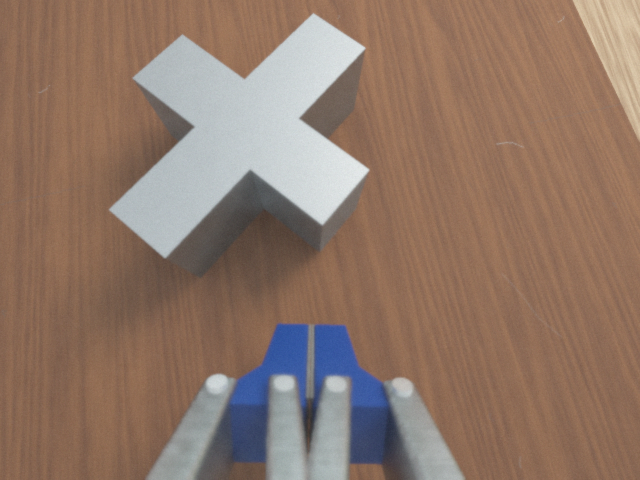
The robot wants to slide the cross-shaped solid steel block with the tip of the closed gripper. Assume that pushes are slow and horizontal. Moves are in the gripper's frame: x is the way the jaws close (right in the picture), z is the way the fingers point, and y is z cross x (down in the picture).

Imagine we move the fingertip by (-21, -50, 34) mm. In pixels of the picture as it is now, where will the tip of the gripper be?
(257, 171)

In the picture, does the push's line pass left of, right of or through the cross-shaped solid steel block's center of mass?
Through it

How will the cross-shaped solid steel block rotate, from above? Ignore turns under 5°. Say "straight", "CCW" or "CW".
straight

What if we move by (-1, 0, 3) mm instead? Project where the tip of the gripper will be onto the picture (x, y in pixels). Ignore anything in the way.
(307, 341)
